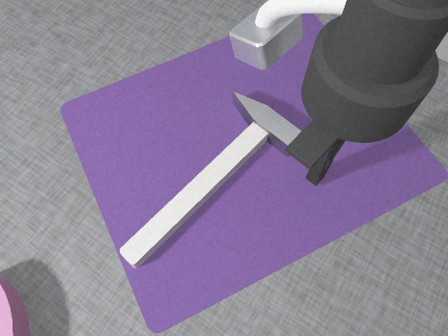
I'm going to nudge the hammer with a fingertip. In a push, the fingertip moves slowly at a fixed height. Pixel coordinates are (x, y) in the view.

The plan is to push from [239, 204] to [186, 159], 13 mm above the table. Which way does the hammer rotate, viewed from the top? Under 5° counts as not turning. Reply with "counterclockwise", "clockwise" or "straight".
clockwise
